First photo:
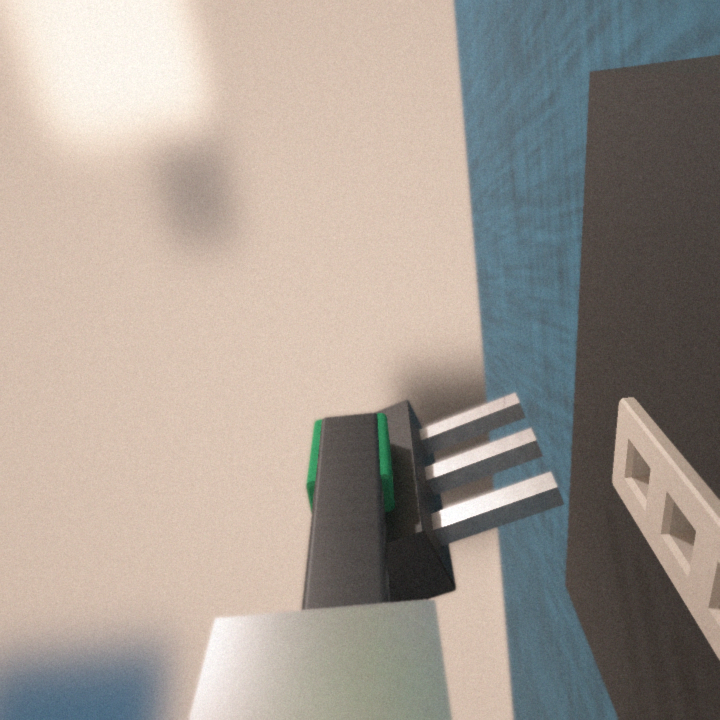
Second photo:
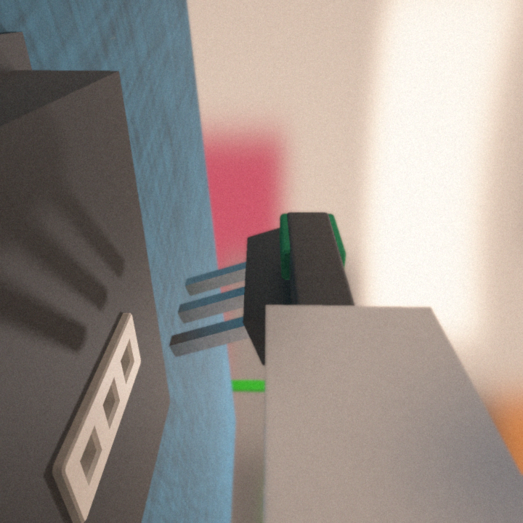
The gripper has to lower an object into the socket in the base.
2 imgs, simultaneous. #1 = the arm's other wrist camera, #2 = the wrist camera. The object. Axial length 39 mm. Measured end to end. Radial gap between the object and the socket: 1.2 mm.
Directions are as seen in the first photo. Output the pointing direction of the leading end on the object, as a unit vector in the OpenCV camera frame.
[0.90, -0.38, -0.20]
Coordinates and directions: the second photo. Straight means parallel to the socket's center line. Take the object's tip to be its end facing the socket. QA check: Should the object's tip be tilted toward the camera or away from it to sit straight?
The tip should be tilted 13° toward the camera.
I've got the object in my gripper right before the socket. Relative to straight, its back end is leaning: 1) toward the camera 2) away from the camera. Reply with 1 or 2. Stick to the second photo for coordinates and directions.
1
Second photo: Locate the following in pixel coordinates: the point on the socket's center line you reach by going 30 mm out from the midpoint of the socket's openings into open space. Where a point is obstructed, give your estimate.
[256, 404]
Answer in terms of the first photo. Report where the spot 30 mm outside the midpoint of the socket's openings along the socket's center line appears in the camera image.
[437, 554]
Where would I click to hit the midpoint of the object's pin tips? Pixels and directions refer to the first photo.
[537, 441]
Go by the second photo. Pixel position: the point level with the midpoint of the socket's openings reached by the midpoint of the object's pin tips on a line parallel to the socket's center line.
[141, 313]
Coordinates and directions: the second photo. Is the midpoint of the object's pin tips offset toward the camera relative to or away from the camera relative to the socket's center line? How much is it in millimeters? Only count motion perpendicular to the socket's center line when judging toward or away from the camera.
away, 16.9 mm
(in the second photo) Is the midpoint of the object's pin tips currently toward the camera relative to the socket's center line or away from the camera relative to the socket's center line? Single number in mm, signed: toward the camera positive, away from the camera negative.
-16.9
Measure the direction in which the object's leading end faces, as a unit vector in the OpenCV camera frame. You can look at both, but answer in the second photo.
[-0.95, 0.27, 0.16]
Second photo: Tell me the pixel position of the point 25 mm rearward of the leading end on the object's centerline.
[274, 288]
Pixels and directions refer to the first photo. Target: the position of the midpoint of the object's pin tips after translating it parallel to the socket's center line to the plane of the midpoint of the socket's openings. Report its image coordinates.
[599, 435]
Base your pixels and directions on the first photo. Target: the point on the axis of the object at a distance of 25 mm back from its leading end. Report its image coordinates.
[400, 491]
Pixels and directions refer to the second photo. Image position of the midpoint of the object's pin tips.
[181, 314]
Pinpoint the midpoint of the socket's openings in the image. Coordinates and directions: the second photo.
[111, 402]
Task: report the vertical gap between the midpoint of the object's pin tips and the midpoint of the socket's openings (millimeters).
10.4 mm
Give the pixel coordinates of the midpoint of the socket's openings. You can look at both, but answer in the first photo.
[677, 533]
